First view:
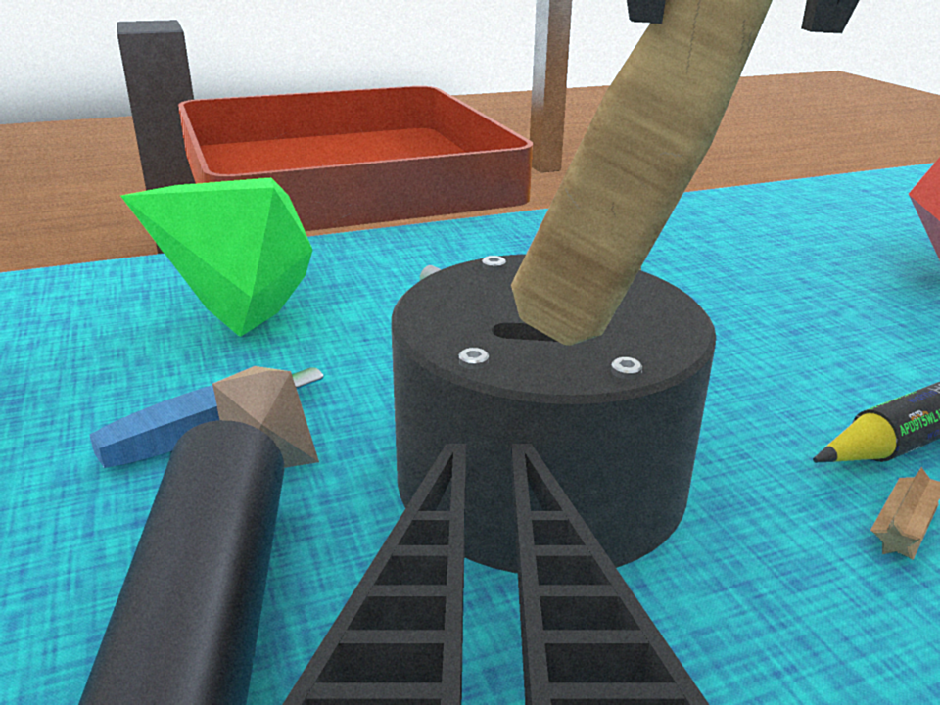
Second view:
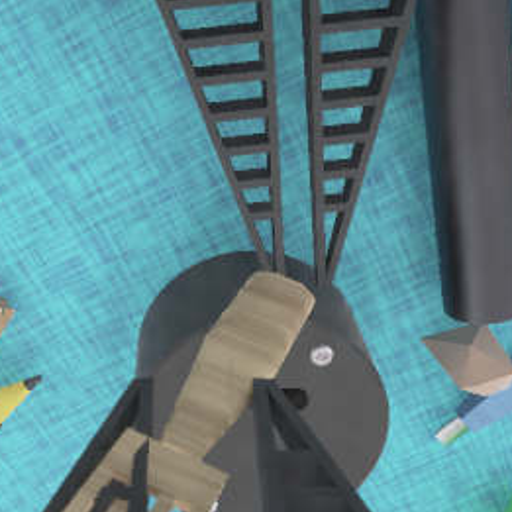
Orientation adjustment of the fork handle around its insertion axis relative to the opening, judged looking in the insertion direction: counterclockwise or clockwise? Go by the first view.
counterclockwise
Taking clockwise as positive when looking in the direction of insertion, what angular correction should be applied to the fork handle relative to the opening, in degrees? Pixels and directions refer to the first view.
-15°
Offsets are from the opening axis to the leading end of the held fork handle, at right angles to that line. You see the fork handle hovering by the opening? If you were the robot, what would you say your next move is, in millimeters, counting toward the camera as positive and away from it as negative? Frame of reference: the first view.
-48 mm
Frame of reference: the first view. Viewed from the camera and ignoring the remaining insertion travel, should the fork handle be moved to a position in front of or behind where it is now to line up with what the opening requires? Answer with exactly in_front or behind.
behind
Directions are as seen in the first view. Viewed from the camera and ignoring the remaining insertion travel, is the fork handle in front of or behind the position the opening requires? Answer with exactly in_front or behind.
in_front
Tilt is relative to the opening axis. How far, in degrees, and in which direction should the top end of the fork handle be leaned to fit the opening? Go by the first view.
22° to the left
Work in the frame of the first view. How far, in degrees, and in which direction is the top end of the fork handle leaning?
22° to the right
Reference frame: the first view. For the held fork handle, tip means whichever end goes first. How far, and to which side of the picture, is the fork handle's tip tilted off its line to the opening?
22° to the left
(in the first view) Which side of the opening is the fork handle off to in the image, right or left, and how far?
Right, 3 mm
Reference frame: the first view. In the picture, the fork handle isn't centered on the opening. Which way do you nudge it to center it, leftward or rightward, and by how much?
Leftward, 3 mm
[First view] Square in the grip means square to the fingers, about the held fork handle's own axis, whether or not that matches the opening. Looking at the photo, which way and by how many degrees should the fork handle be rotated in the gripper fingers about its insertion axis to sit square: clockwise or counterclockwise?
counterclockwise, 15°
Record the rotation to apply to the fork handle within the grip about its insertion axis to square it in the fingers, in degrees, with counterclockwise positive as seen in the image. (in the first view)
+15°
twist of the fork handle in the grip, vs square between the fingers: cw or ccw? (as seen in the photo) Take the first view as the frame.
cw
